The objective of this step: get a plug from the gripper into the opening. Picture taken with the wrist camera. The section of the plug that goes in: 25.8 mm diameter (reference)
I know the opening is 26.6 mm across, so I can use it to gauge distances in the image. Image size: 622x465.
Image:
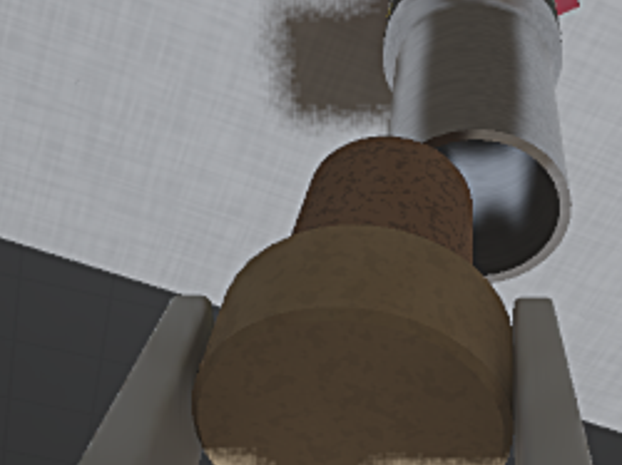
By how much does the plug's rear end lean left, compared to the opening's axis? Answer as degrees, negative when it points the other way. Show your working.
Tip at (390, 205)
30 mm back along its center line: (365, 351)
If it were straight, that would be at (376, 350)
The difference has a component of 10.6 px left
At about 8.24 px/mm, that's 10.6 / 8.24 = 1.3 mm
Its rear end leans asin(1.3 / 30) = 2° that way, so its tip points right
Answer: +2

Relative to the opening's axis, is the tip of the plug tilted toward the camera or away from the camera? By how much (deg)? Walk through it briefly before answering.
Tip at (390, 205)
30 mm back along its center line: (365, 351)
If it were straight, that would be at (376, 350)
The difference has a component of 0.7 px away from the camera
At about 5.97 px/mm, that's 0.7 / 5.97 = 0.1 mm
Its rear end leans asin(0.1 / 30) = 0° that way
Answer: 0°

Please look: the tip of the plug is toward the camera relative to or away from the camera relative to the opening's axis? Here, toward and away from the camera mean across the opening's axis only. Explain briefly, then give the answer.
Tip at (390, 205), opening at (475, 211)
Gap along the axis ≈ 8.9 mm
Pushed straight in, it lands at (393, 171)
Its miss has a component of 36.9 px toward the camera
Scale that way ≈ 5.27 px/mm
Offset = 36.9 / 5.27 = 7.0 mm
Answer: toward
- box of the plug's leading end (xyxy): [308, 135, 472, 269]
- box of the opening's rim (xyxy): [391, 139, 560, 276]
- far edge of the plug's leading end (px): (389, 268)
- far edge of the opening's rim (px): (471, 276)
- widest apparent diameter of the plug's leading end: 165 px
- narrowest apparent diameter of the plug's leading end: 131 px
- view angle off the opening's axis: 36°
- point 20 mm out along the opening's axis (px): (476, 295)
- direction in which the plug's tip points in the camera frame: [0.04, -0.57, 0.82]
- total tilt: 2°
